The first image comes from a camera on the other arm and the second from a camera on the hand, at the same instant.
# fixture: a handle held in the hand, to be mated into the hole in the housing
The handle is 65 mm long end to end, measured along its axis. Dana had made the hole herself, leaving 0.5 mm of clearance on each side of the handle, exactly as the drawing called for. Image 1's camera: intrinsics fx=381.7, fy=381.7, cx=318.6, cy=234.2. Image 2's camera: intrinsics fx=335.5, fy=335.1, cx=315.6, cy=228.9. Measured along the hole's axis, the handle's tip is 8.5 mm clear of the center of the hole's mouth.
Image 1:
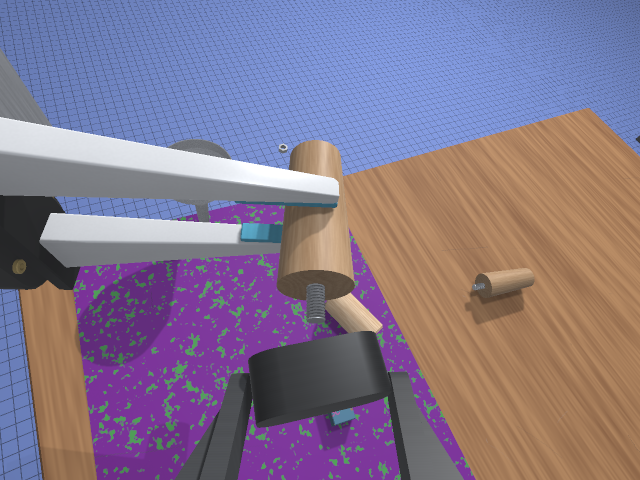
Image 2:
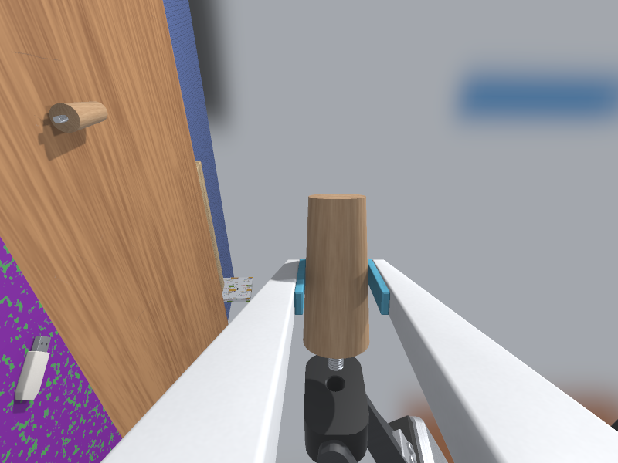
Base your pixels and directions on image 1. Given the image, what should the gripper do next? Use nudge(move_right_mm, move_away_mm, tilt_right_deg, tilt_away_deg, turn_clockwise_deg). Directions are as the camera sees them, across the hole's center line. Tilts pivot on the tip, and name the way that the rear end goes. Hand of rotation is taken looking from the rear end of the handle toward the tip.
nudge(-0.4, 0.1, -12, -1, 0)
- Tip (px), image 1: [315, 320]
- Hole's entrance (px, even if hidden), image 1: [320, 349]
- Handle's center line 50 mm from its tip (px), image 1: [315, 188]
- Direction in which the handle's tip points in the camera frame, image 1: [0.01, 0.86, -0.51]
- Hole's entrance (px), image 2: [335, 383]
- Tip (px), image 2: [335, 366]
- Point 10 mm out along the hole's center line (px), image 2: [335, 364]
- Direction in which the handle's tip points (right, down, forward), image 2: [0.00, 0.98, 0.20]
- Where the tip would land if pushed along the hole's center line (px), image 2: [335, 382]
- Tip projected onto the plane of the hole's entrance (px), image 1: [322, 348]

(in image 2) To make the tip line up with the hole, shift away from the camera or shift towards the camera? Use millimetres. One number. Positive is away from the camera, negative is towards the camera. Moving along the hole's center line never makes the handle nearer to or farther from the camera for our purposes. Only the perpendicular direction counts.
-0.3
